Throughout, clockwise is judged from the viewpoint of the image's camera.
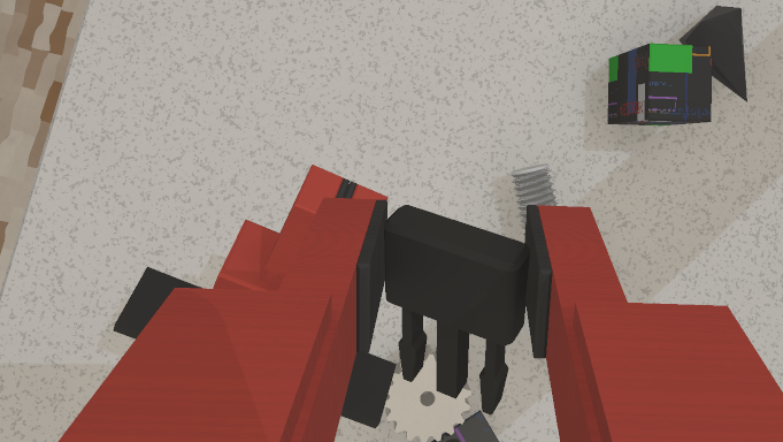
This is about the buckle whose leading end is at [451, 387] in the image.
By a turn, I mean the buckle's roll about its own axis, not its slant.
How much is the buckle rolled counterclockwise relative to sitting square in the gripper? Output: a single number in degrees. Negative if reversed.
-26

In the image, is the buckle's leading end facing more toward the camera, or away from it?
away
